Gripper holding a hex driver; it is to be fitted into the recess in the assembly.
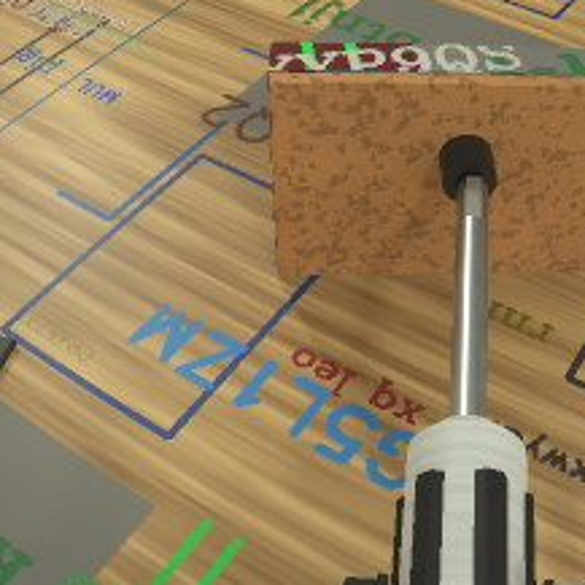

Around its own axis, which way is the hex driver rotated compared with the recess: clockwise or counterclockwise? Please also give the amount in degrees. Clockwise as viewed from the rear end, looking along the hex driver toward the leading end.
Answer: Can't tell exactly from this view: probably between 18 degrees clockwise and 11 degrees counterclockwise. A closer look or another angle would help.
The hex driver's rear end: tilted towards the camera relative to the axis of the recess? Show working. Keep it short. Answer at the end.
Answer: If it were straight, the hex driver would be seen about 42° from end-on
It's seen about 41° from end-on
Its rear end leans 42 - 41 = 1° towards the camera, so its leading end points away from the camera
So: yes
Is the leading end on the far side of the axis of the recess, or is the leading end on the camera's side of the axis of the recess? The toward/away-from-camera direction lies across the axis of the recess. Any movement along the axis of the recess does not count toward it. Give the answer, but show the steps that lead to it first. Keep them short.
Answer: Leading end at (473, 185), recess at (470, 182)
Gap along the axis ≈ 1.9 mm
Pushed straight in, it lands at (471, 177)
Its miss has a component of 4.3 px towards the camera
Scale that way ≈ 4.55 px/mm
Offset = 4.3 / 4.55 = 0.9 mm
So: camera's side
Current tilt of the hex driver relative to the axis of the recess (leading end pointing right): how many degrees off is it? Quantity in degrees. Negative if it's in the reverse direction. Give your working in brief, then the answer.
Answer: Leading end at (473, 185)
50 mm back along its center line: (467, 443)
If it were straight, that would be at (516, 445)
The difference has a component of 48.7 px left
At about 7.89 px/mm, that's 48.7 / 7.89 = 6.2 mm
Its rear end leans asin(6.2 / 50) = 7° that way, so its leading end points right
So: 7
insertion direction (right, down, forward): [-0.11, -0.66, 0.74]
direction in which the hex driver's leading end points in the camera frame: [0.02, -0.65, 0.76]
